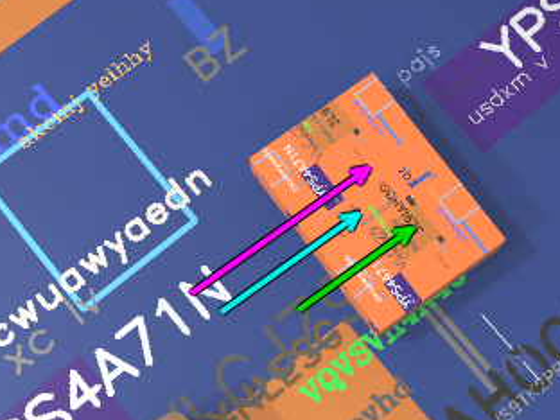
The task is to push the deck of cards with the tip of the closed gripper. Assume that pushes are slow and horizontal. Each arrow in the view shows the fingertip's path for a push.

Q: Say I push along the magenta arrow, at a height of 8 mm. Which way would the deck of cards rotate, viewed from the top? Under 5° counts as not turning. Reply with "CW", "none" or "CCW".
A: CW
